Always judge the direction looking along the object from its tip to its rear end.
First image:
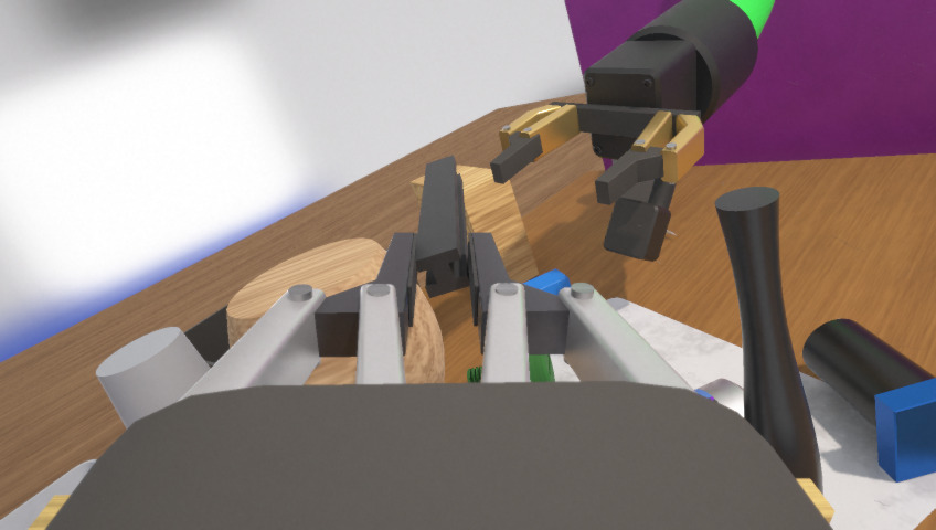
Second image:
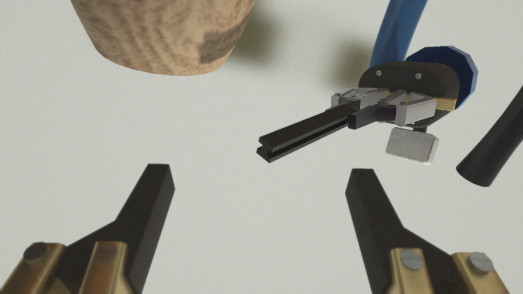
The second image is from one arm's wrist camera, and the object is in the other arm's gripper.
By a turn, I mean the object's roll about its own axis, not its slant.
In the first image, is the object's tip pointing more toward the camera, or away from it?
Away
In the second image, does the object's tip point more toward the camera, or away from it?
Toward
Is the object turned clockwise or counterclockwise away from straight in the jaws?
Clockwise
